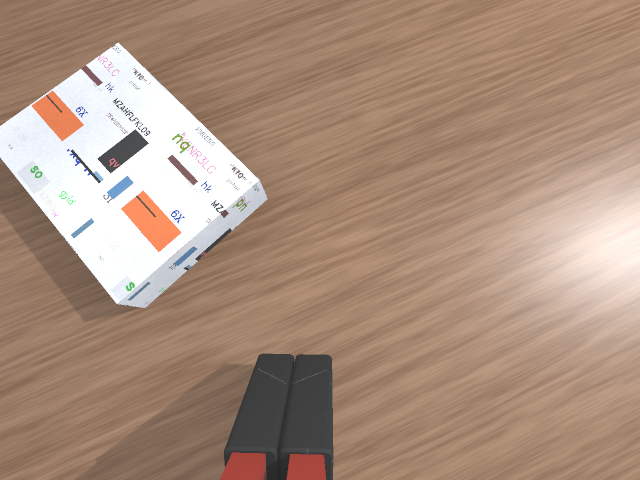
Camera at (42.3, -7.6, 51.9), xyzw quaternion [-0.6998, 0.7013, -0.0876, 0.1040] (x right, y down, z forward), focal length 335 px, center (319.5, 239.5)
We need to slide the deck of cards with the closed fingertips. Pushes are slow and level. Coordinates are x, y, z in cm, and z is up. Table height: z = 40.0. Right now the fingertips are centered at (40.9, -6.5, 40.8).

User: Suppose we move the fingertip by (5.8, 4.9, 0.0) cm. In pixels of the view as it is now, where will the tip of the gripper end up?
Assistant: (163, 207)

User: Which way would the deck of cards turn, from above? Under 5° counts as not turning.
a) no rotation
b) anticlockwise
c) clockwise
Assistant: a
